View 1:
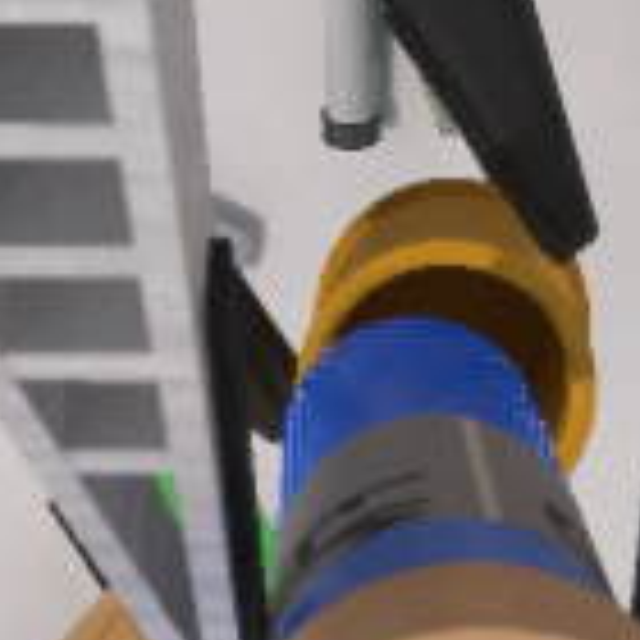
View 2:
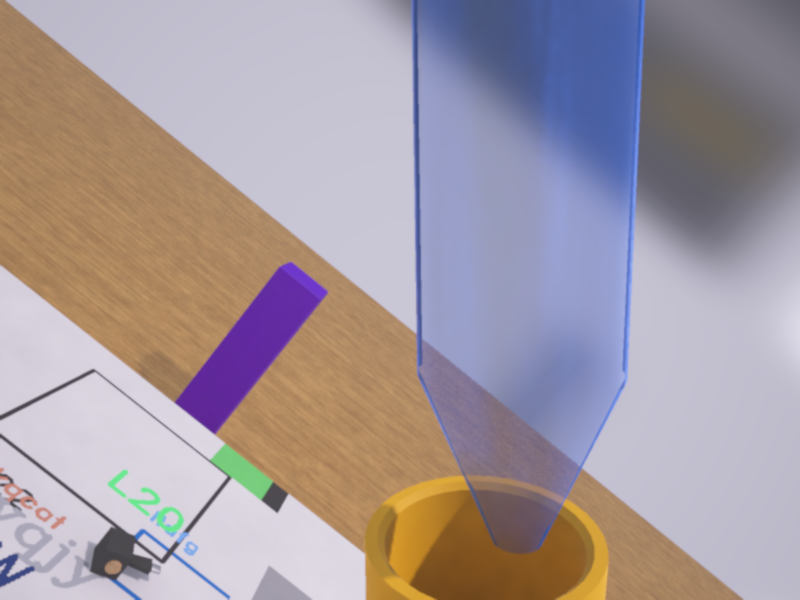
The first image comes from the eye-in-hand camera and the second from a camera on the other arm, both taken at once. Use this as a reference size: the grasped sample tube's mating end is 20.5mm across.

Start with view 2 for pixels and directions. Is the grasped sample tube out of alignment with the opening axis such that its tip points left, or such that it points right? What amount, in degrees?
2° right
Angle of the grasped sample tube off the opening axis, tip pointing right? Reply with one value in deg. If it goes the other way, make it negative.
2
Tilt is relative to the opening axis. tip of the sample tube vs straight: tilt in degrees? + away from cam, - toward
-4°
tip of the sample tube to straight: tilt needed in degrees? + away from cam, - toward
+4°
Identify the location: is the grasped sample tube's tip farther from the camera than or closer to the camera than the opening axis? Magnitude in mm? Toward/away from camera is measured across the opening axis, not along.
0.7 mm closer
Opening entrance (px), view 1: (445, 392)
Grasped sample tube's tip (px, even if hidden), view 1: (405, 404)
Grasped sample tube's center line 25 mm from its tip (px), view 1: (415, 464)
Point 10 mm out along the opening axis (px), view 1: (444, 409)
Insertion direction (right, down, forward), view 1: [0.05, -0.25, 0.97]
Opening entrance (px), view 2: (484, 536)
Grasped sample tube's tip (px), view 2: (517, 540)
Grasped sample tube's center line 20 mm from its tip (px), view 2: (519, 356)
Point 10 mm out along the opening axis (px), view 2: (487, 451)
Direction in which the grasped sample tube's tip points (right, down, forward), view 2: [0.02, 0.98, 0.20]
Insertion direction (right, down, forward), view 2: [0.00, 0.96, 0.26]
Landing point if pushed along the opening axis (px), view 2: (517, 542)
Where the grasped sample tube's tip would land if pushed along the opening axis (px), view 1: (405, 403)
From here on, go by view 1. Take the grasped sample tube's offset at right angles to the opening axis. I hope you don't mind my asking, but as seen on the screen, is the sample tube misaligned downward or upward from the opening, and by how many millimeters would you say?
Downward, 1.0 mm
